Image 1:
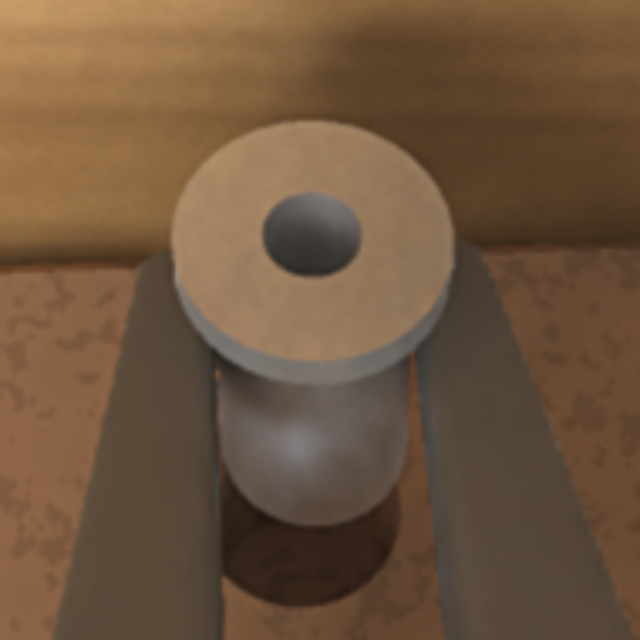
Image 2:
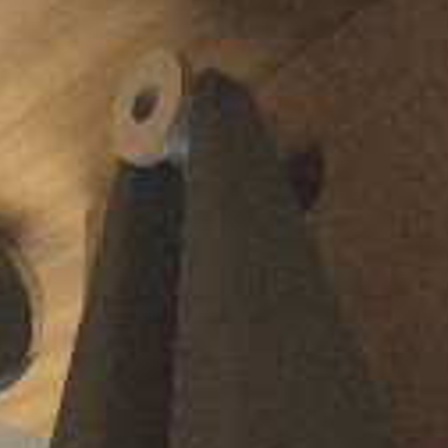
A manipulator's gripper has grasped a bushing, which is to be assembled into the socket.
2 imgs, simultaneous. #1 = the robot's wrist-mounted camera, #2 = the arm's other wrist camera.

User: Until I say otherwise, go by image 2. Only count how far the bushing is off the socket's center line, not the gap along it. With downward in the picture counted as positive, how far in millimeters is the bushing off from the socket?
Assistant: -1 mm

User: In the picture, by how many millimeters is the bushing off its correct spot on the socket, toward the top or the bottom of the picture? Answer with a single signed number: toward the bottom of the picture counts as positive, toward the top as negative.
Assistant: -1 mm

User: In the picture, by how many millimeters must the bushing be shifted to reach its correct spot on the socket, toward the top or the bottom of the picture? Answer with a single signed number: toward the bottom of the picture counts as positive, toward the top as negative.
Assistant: +1 mm
